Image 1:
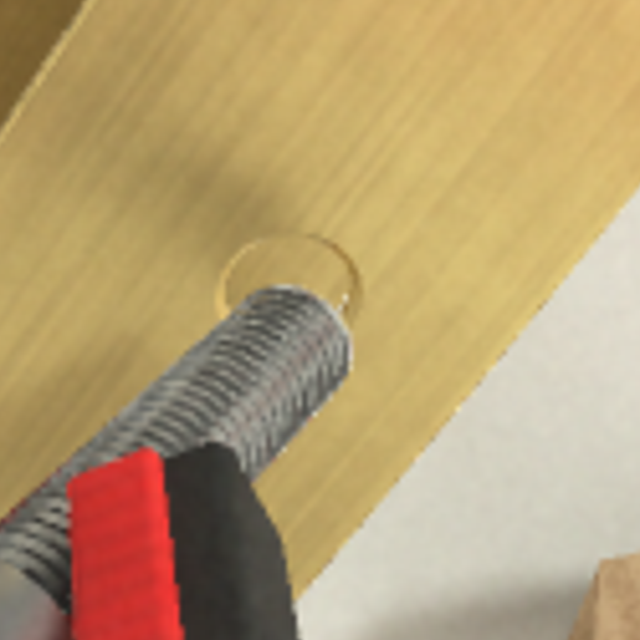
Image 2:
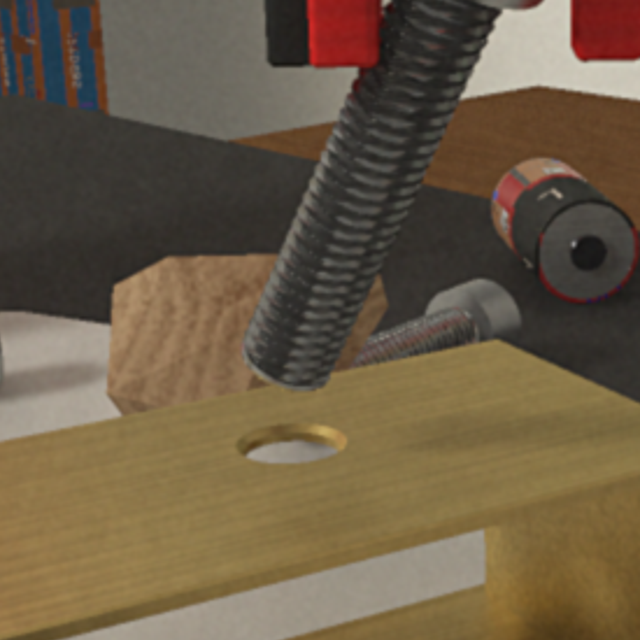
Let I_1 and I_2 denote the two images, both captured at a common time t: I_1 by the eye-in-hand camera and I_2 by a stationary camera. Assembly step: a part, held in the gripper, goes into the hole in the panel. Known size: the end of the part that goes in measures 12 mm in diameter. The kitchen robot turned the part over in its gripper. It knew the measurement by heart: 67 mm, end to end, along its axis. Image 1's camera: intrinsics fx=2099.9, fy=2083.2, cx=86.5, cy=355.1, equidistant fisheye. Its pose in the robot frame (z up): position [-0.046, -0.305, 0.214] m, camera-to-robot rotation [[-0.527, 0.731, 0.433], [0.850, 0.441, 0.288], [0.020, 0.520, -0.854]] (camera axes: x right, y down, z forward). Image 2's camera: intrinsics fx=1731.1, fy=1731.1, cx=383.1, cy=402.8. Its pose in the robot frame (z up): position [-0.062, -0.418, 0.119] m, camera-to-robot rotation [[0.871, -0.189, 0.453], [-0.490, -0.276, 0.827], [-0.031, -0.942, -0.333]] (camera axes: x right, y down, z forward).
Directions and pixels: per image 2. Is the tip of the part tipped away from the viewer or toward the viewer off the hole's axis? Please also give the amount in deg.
20° away
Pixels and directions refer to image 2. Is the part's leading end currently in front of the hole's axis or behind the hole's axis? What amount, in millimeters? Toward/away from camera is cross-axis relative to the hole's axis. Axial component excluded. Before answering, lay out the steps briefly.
Image 2: tip at [284, 362], hole at [291, 442]
Image 1: tip at [294, 341], hole at [289, 296]
Let g be the gap along the axis, d the offset away from image 2's camera, and s the offset to the right in image 2
s ≈ -0.4 mm
In image 2 it looks 9.9 mm out along the axis: 0.94 g + 0.35 d = 9.9
In image 1 it looks 4.1 mm out along the axis: 0.51 g + 0.81 d + 0.29 s = 4.1
Solving: g = 11.2 mm, d = -1.9 mm
Answer: 1.9 mm in front
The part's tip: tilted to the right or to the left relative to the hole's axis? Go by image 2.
Left
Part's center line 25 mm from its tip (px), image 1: [172, 462]
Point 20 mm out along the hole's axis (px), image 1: [312, 409]
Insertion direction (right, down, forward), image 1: [-0.02, -0.52, 0.85]
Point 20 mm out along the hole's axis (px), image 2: [283, 290]
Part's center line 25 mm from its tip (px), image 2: [357, 200]
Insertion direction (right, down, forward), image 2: [0.03, 0.94, 0.33]
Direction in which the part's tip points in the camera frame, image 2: [-0.37, 0.73, 0.57]
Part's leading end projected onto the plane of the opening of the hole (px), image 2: [288, 448]
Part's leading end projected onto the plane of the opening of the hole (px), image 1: [282, 280]
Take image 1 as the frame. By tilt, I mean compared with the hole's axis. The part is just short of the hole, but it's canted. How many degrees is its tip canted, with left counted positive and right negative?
-27°
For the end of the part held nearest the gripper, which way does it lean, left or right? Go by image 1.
left
